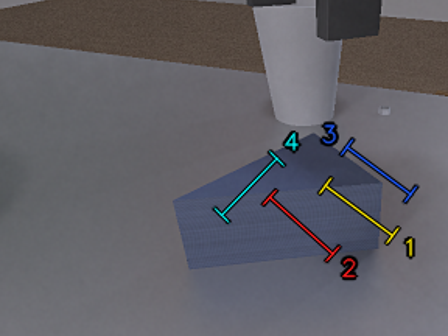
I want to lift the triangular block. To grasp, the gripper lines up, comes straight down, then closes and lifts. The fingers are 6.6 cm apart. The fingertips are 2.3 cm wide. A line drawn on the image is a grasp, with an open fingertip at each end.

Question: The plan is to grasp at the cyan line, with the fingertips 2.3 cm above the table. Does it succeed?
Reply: No
